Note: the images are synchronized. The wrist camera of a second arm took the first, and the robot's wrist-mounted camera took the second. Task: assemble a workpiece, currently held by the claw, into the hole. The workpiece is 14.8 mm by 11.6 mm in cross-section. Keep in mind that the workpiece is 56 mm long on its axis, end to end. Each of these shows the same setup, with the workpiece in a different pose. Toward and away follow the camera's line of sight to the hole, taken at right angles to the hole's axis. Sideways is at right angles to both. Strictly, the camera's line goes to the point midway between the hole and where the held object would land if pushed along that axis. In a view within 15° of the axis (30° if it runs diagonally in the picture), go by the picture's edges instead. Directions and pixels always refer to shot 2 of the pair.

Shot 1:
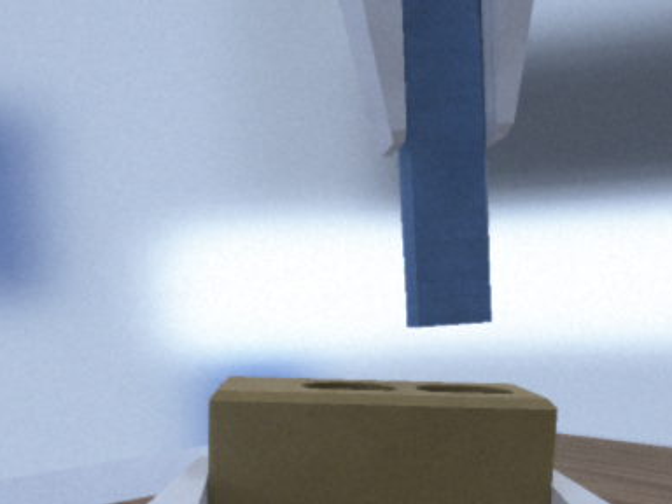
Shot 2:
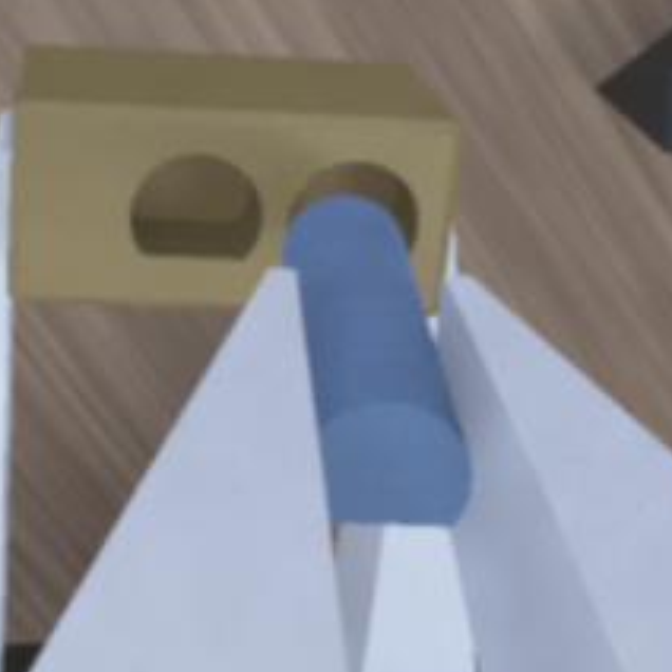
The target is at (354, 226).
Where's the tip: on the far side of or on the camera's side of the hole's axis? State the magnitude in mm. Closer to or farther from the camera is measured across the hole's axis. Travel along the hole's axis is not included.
camera's side, 1.8 mm

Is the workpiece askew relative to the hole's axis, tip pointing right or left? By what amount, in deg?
right, 5°

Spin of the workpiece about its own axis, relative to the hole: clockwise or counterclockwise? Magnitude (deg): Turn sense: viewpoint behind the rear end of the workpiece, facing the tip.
counterclockwise, 2°
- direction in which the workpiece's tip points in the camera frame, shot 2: [0.02, -0.29, 0.96]

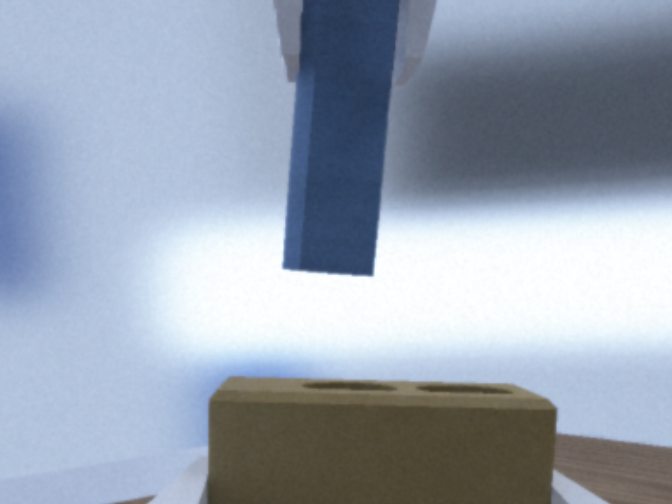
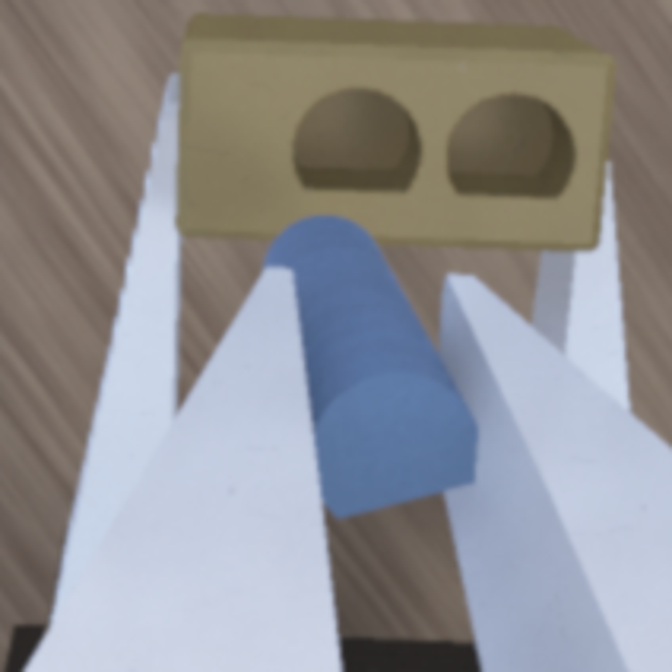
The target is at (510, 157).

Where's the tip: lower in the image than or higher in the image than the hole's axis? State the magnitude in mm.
lower, 10.5 mm

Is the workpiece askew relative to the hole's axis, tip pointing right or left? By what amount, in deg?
left, 3°

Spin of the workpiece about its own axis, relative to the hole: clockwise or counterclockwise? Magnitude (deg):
counterclockwise, 17°
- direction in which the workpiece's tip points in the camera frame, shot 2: [-0.03, -0.20, 0.98]

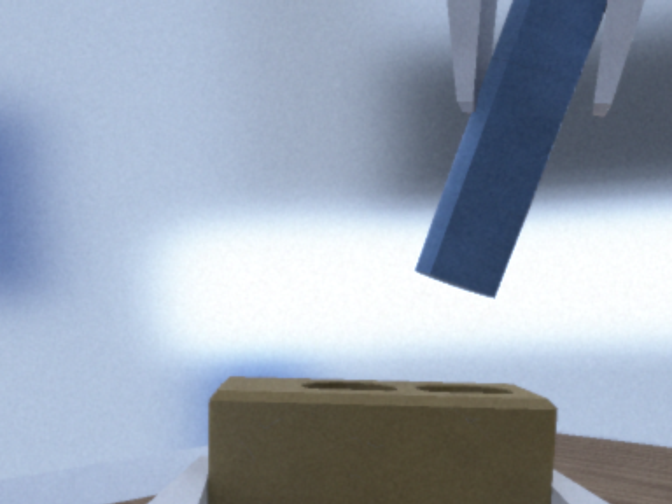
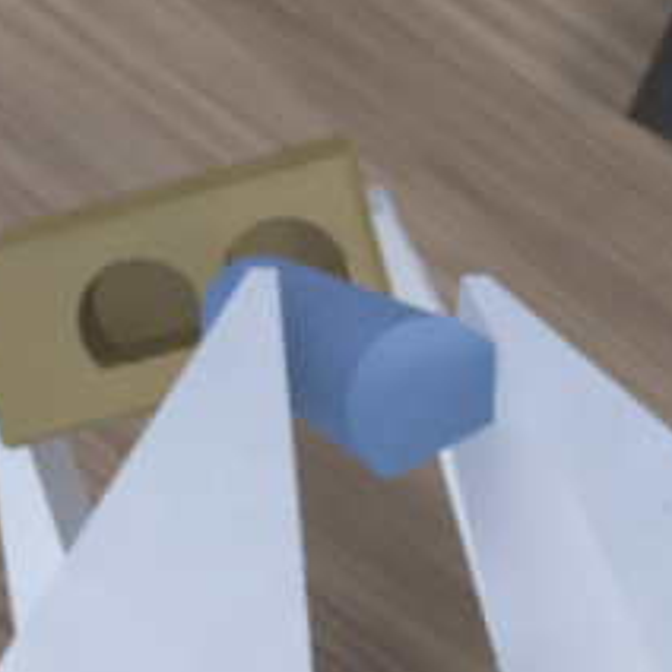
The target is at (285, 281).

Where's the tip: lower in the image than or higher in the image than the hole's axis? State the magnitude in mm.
lower, 0.8 mm

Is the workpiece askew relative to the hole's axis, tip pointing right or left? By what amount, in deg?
left, 17°

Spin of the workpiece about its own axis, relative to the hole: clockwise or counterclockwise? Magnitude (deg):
counterclockwise, 9°
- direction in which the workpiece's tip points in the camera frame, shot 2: [-0.22, -0.04, 0.97]

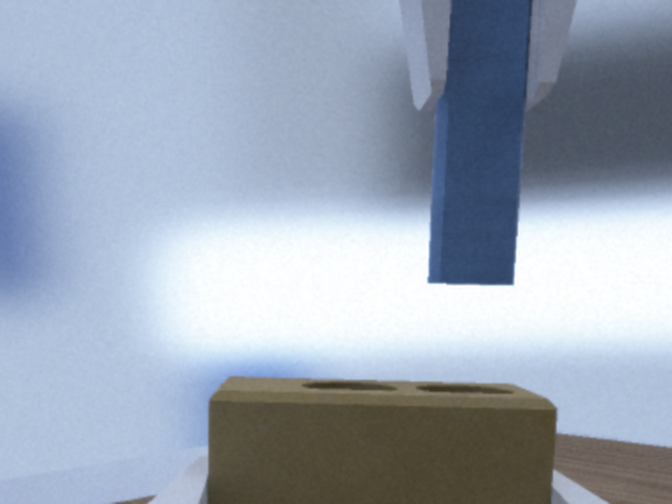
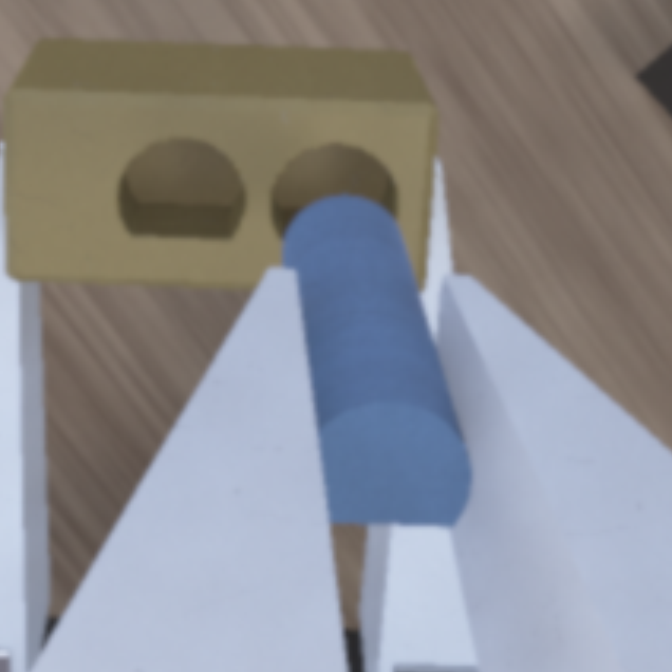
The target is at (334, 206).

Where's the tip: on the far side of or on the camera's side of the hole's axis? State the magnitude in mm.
0.0 mm

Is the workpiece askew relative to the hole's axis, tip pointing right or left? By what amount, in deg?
0°

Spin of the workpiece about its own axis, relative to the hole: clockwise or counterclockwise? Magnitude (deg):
0°
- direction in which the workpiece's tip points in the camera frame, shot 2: [0.02, -0.29, 0.96]

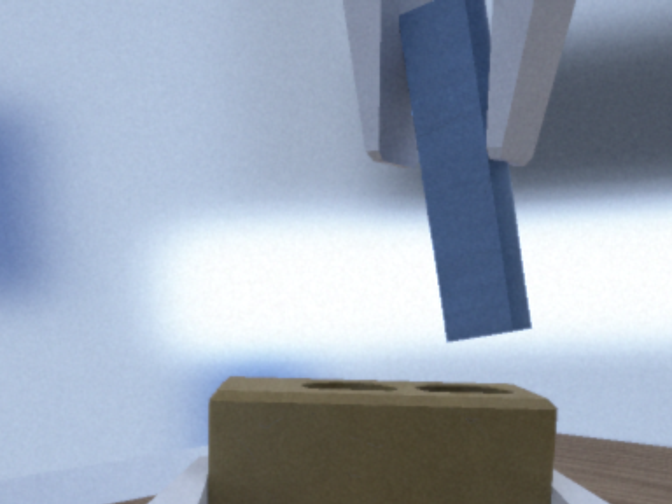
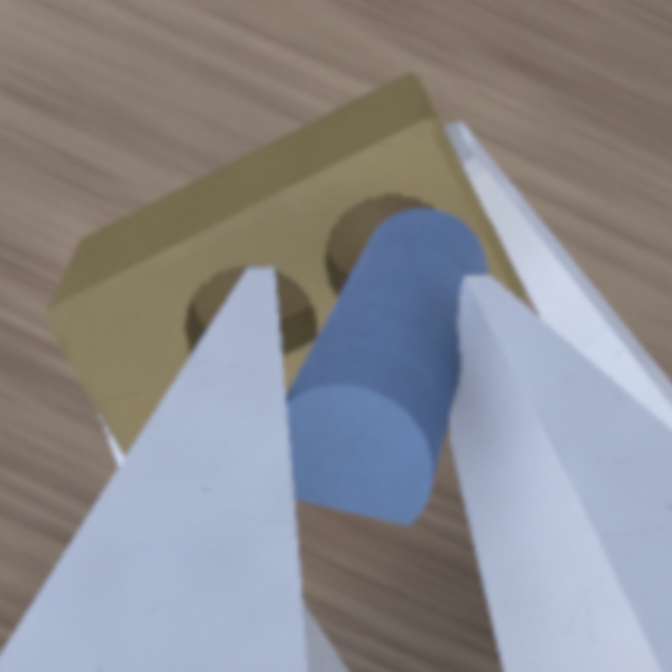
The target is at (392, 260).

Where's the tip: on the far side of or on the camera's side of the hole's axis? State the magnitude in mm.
camera's side, 1.1 mm

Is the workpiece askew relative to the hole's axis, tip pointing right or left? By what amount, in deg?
right, 11°

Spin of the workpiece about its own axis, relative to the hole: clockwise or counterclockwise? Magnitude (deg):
clockwise, 35°
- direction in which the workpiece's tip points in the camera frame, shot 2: [0.25, -0.24, 0.94]

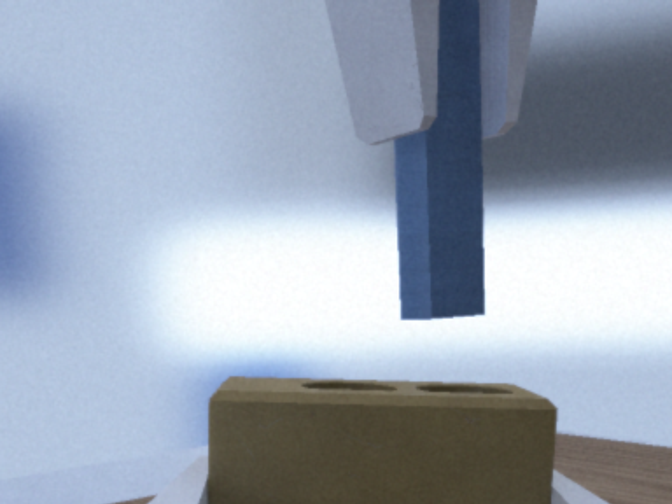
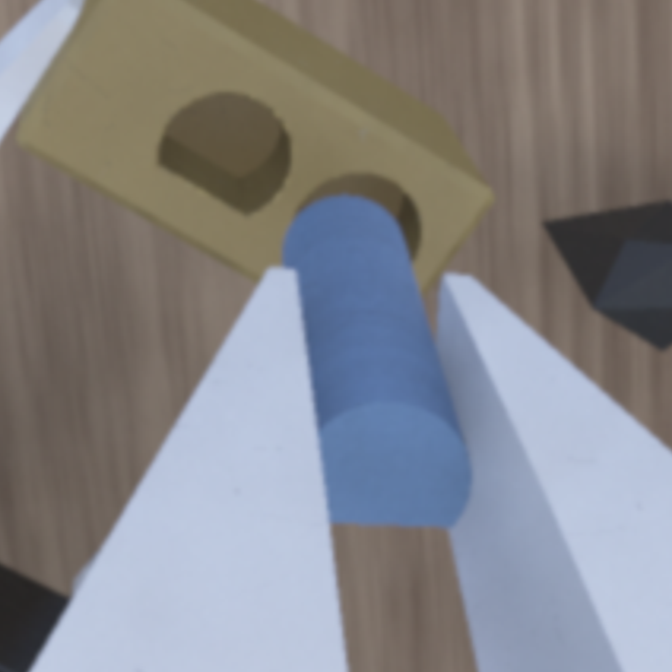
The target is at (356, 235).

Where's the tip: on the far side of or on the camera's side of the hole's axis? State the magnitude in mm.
camera's side, 3.7 mm

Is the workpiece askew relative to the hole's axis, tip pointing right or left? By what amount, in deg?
right, 3°

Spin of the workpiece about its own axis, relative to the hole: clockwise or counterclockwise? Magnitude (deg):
counterclockwise, 31°
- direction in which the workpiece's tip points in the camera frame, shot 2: [0.02, -0.29, 0.96]
